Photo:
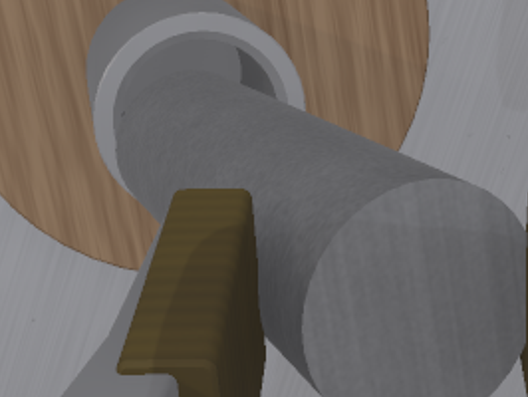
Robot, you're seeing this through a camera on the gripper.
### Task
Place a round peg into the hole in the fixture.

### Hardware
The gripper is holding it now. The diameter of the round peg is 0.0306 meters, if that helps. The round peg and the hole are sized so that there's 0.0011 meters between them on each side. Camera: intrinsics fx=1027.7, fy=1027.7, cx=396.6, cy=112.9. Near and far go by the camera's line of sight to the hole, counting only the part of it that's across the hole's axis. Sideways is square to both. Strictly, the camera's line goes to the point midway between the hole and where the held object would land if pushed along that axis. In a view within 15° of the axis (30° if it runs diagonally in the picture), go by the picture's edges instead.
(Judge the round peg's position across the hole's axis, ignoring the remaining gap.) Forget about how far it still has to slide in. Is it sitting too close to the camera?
No

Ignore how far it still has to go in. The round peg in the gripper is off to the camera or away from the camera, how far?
Away from the camera, 1.7 mm.

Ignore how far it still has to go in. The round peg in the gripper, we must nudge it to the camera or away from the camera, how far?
To the camera, 1.7 mm.

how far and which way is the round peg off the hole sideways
4.6 mm left

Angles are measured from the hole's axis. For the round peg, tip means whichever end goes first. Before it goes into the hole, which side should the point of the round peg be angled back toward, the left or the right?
It should be angled back toward the right.

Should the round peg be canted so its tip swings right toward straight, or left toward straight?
Right
